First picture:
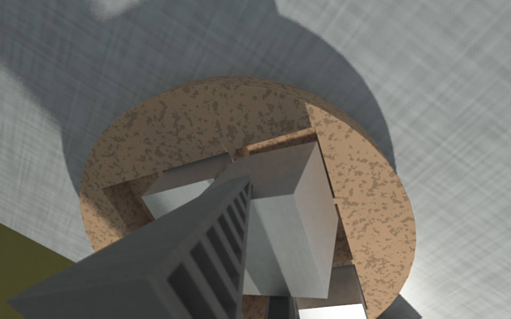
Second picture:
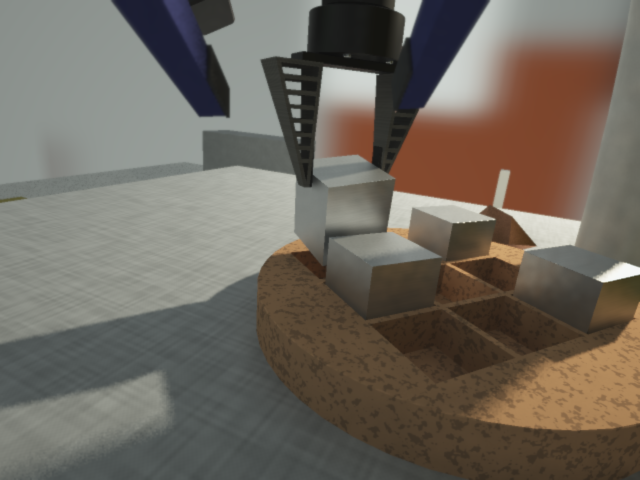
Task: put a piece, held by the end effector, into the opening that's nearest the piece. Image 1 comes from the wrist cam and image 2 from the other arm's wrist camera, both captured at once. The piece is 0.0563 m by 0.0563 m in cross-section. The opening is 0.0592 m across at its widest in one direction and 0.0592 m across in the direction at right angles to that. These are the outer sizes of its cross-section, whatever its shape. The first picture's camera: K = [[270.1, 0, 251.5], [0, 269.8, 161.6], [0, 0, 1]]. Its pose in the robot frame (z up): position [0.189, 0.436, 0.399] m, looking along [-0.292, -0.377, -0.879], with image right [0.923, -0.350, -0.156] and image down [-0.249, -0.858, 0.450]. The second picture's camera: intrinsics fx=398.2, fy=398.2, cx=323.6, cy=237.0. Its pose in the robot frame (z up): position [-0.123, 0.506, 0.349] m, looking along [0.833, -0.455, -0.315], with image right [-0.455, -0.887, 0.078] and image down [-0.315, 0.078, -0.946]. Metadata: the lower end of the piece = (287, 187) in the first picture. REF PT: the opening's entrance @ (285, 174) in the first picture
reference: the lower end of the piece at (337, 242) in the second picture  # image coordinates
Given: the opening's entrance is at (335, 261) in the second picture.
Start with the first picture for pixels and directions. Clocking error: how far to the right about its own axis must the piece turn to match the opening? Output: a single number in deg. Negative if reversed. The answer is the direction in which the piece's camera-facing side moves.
0
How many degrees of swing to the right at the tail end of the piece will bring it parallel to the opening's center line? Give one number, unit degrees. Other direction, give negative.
12
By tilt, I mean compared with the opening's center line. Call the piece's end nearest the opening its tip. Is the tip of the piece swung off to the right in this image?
Yes.
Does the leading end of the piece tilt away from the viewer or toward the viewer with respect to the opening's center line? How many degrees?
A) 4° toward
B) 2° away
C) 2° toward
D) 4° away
B
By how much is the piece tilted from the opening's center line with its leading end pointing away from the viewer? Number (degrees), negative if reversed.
2
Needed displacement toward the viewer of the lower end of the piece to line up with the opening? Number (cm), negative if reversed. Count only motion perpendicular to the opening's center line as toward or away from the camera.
0.1
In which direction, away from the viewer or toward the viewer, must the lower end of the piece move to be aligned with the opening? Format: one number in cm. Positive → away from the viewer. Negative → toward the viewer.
-0.1
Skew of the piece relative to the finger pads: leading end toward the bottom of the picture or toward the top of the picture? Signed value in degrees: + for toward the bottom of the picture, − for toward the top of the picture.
6
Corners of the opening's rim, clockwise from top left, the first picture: (234, 149), (314, 126), (335, 198), (261, 213)
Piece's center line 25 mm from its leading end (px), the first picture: (277, 206)
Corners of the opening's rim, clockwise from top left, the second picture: (289, 252), (347, 246), (383, 270), (319, 279)
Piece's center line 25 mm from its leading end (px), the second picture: (340, 216)
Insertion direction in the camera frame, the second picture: [-0.08, 0.95, 0.31]
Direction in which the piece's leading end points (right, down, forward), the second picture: [-0.07, 0.86, 0.50]
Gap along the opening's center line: 1.7 cm
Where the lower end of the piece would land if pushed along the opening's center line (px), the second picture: (335, 260)
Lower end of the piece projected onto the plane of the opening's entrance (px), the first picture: (288, 175)
